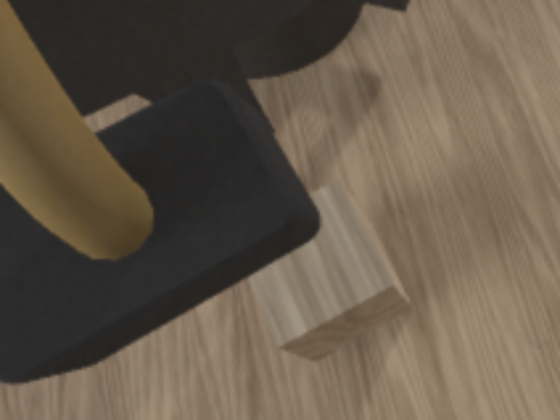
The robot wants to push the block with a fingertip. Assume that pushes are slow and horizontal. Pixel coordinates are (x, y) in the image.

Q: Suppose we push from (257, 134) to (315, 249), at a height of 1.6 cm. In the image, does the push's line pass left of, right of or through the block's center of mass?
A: Through it

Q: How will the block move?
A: It slides along with almost no turn.
